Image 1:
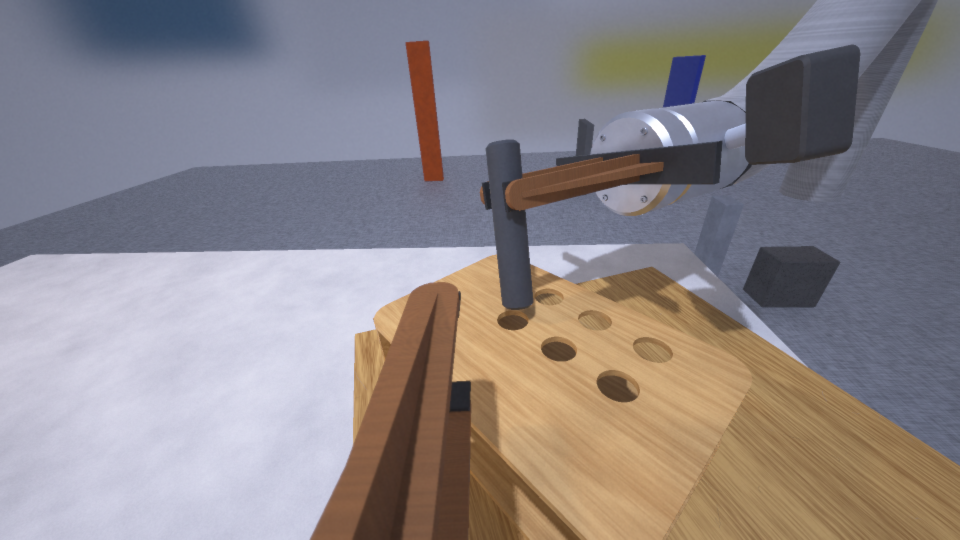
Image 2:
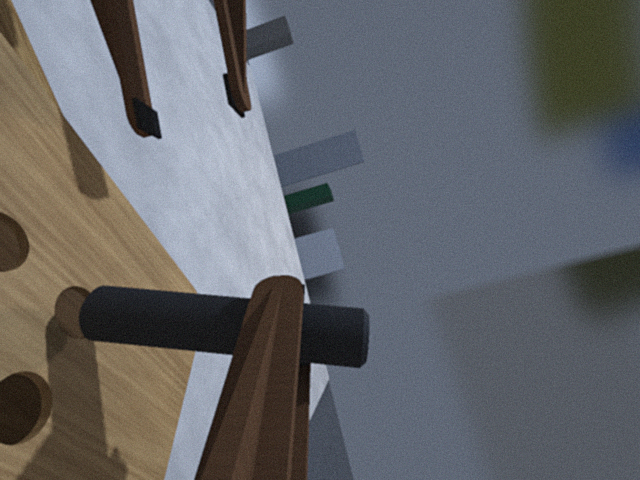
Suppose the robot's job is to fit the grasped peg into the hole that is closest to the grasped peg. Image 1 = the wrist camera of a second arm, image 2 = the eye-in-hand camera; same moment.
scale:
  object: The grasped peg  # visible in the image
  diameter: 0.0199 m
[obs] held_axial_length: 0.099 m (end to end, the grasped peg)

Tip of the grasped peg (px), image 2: (95, 312)
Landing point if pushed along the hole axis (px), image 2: (72, 318)
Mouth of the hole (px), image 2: (78, 312)

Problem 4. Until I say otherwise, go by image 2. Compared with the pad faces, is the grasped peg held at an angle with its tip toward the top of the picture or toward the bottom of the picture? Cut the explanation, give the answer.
Up
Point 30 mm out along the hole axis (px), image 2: (149, 292)

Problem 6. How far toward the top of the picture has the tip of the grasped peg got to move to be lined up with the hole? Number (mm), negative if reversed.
1.7

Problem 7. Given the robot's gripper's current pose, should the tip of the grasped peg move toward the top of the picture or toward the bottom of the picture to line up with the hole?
Up
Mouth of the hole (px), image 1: (512, 319)
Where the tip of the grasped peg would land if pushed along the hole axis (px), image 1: (517, 317)
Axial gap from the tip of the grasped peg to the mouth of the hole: 9.7 mm

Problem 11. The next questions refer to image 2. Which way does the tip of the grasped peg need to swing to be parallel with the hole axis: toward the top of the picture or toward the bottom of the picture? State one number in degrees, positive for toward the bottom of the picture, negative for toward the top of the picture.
19.8

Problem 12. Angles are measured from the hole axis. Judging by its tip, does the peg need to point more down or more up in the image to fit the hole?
down
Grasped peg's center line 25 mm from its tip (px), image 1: (514, 267)
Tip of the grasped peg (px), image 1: (518, 305)
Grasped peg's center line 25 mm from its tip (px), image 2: (160, 318)
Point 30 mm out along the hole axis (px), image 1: (512, 280)

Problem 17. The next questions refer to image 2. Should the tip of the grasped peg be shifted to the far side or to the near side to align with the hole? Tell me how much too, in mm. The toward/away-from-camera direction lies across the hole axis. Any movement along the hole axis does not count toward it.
Far side, 3.5 mm

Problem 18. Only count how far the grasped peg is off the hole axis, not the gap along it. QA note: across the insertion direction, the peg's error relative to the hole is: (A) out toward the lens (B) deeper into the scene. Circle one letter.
A

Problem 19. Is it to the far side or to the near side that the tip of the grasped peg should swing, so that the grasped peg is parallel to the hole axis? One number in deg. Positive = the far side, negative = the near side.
3.0

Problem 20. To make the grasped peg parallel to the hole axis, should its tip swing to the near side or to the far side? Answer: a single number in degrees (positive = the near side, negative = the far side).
-3.0
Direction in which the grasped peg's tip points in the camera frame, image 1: [0.12, 0.97, 0.19]
